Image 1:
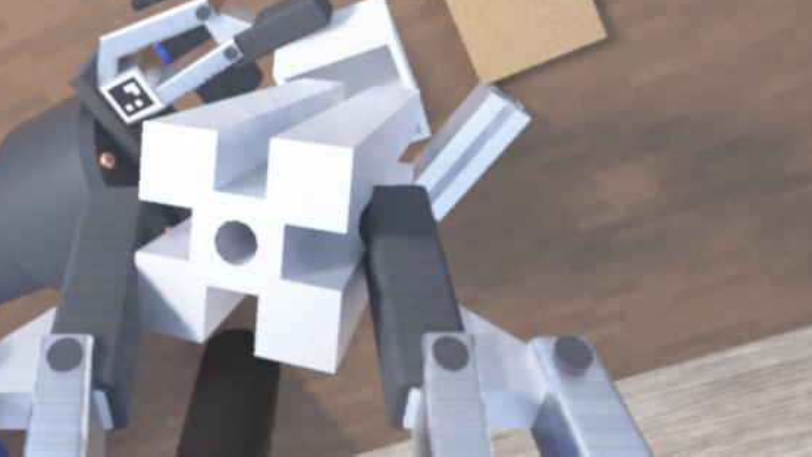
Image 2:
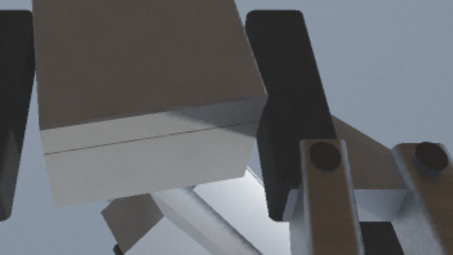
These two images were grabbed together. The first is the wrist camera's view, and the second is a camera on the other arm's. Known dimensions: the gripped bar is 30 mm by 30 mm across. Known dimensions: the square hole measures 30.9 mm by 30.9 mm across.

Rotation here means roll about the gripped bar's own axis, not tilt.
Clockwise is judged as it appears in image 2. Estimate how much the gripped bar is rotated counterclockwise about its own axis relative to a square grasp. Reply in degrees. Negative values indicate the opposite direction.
5
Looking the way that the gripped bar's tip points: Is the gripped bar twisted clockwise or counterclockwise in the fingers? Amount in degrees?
5° clockwise
